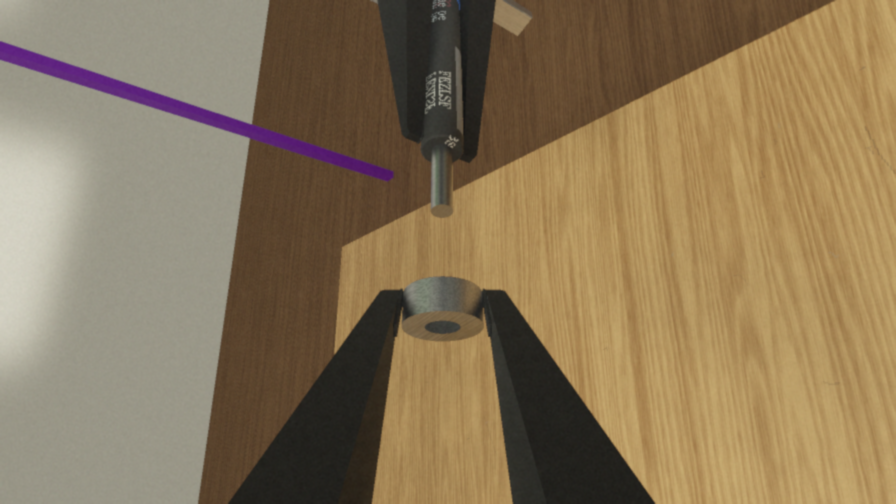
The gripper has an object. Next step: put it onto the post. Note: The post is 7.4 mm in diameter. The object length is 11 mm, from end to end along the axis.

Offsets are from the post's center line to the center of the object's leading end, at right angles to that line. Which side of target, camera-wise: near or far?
Far.

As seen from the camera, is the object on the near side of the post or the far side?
far

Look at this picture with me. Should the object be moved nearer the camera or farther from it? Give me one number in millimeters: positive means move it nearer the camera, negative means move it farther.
+7 mm
